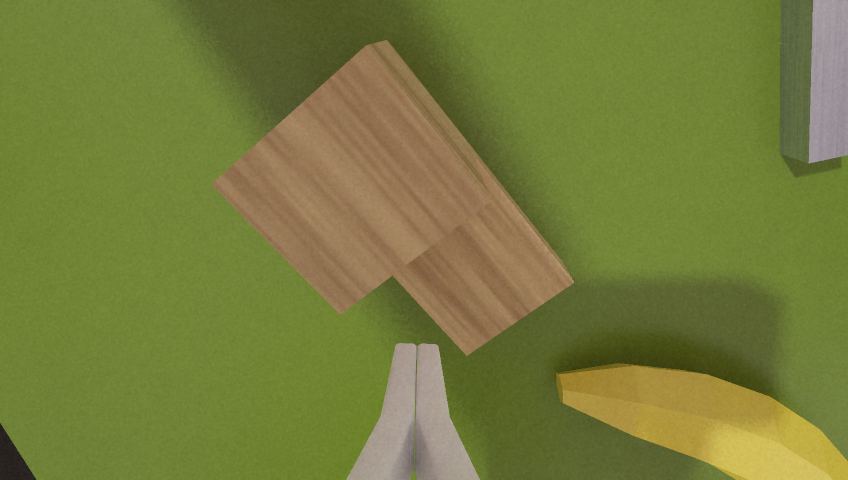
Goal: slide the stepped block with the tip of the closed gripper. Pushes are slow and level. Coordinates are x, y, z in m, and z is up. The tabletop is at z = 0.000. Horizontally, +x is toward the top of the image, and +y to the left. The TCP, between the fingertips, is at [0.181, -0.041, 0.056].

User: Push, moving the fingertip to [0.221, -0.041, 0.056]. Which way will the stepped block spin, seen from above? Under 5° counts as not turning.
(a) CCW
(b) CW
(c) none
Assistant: c

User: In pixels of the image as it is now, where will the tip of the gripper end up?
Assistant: [412, 223]

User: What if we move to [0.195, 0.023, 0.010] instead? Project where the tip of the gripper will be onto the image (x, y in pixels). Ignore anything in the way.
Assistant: [217, 252]

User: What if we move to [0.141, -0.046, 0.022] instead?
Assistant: [432, 413]
